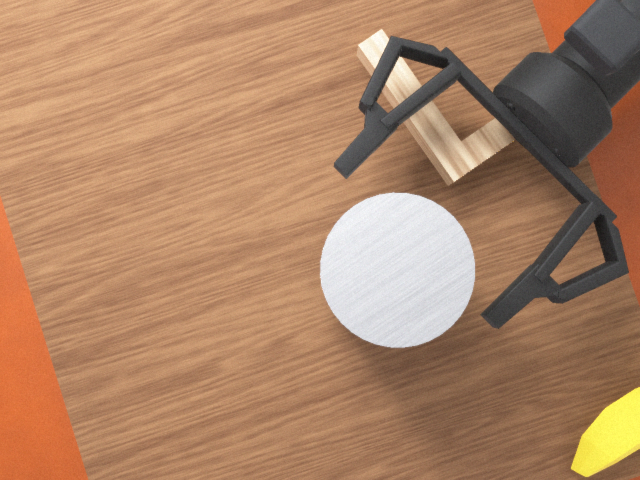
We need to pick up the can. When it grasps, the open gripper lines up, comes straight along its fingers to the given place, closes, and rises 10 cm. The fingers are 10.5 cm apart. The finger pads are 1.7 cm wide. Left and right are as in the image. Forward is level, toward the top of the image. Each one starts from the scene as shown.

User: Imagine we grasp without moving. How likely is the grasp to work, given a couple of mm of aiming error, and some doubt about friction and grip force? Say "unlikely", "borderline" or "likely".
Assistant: unlikely

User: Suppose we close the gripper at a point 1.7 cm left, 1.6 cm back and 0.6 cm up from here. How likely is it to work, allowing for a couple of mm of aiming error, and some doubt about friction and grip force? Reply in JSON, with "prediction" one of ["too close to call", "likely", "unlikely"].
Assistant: {"prediction": "likely"}
